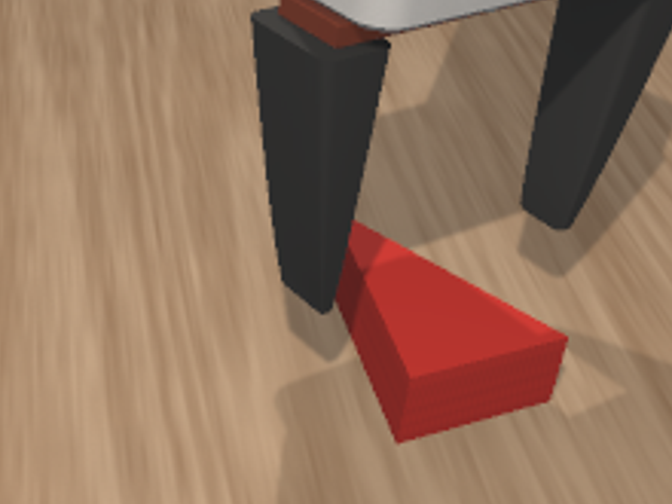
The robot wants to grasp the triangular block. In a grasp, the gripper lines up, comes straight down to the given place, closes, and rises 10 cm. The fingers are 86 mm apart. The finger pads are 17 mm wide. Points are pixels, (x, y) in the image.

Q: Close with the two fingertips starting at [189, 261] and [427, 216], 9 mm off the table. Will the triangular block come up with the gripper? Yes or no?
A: Yes
